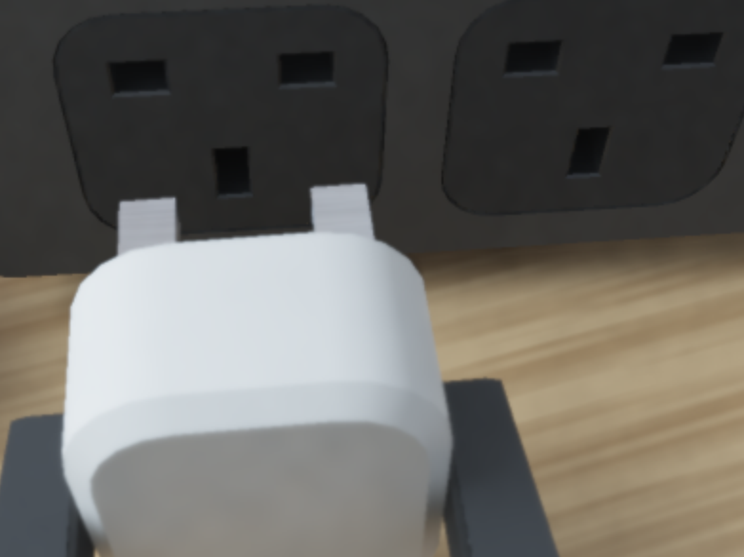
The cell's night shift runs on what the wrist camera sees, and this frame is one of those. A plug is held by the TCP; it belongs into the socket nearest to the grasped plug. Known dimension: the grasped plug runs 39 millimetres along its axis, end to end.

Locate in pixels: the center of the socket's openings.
(228, 131)
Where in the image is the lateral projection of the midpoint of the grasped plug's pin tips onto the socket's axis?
(236, 266)
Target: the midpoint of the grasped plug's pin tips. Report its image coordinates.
(250, 259)
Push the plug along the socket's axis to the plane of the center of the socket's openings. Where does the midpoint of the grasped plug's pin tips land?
(242, 124)
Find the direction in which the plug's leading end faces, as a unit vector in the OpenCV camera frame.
[-0.10, -0.82, 0.57]
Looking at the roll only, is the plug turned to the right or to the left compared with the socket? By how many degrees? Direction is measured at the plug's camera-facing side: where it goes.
1° left
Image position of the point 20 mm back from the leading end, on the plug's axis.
(259, 387)
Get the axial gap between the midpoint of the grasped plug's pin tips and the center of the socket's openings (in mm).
25.4
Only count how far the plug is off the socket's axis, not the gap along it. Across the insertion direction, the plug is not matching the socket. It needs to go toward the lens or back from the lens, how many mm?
Back from the lens, 1.2 mm.
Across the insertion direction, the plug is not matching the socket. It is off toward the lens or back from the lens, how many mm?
Toward the lens, 1.2 mm.
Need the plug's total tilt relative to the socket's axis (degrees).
0
